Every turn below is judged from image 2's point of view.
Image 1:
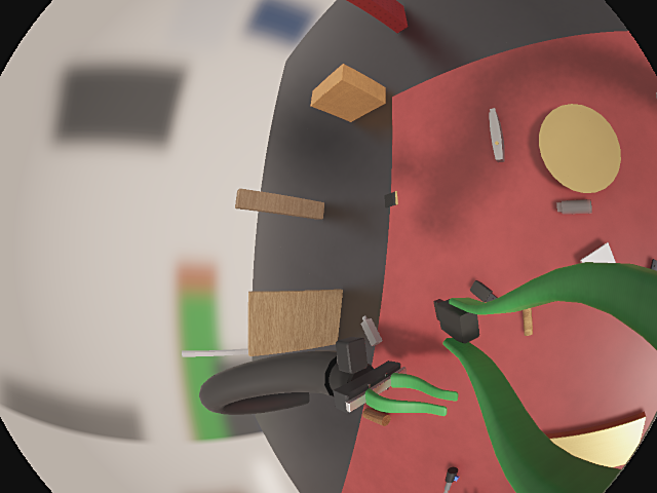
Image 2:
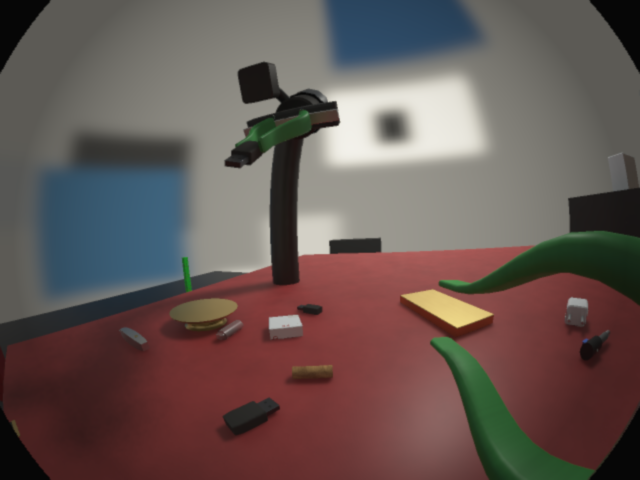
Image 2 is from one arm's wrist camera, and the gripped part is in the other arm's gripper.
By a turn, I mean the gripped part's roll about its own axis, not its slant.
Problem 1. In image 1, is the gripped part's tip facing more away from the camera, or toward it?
Away
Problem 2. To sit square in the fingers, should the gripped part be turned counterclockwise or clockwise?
Counterclockwise
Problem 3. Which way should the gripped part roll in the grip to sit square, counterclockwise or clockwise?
Counterclockwise
